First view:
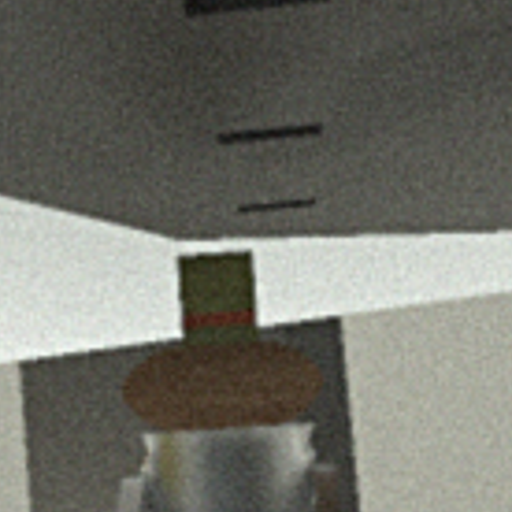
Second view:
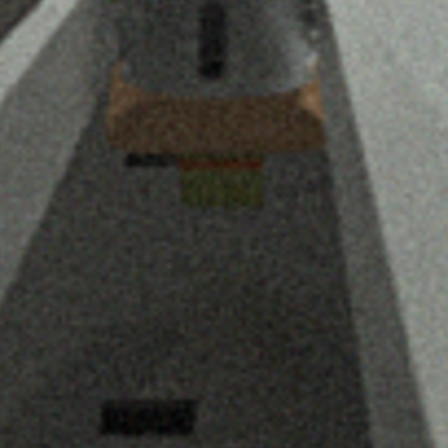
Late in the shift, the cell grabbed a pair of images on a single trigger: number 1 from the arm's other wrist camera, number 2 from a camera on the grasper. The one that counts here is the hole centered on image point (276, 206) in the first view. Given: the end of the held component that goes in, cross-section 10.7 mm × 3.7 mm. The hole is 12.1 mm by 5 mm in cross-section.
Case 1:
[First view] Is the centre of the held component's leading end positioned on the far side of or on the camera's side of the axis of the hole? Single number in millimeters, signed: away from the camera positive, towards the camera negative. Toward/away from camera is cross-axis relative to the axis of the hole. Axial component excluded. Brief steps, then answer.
The first view: tip at [215, 253], hole at [276, 206]
The second view: tip at [222, 199], hole at [165, 153]
Let g be the gap along the axis, d the offset away from the first view's camera, and s the offset to the right in the first view
s ≈ -9.6 mm
In the first view it looks 5.8 mm out along the axis: 0.98 g + 0.2 d + 0.01 s = 5.8
In the second view it looks -6.9 mm out along the axis: 0.64 g + 0.76 d + 0.14 s = -6.9
Solving: g = 9.1 mm, d = -14.9 mm
Final answer: -14.9
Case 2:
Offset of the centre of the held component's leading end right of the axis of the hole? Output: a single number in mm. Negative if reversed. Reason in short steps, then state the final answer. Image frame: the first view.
Tip at [215, 253], hole at [276, 206]
Gap along the axis ≈ 9.0 mm
Pushed straight in, it lands at [209, 190]
Its miss has a component of 64.8 px left
Scale that way ≈ 6.77 px/mm
Offset = 64.8 / 6.77 = 9.6 mm
Final answer: -9.6
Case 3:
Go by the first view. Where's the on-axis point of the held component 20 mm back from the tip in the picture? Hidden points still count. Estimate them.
[224, 395]
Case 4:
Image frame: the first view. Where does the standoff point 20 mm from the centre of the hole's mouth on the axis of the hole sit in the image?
[288, 334]
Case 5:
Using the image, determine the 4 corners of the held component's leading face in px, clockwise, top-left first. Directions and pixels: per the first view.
[177, 254], [250, 249], [251, 253], [180, 258]
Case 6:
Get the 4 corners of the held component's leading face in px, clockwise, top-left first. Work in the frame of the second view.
[185, 188], [261, 188], [261, 209], [184, 209]
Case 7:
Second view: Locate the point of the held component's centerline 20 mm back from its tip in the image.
[219, 98]
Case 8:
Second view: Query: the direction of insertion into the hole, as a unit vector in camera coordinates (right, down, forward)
[0.02, 0.72, 0.69]
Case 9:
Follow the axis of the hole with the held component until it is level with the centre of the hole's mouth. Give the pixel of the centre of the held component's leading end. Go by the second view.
[226, 239]
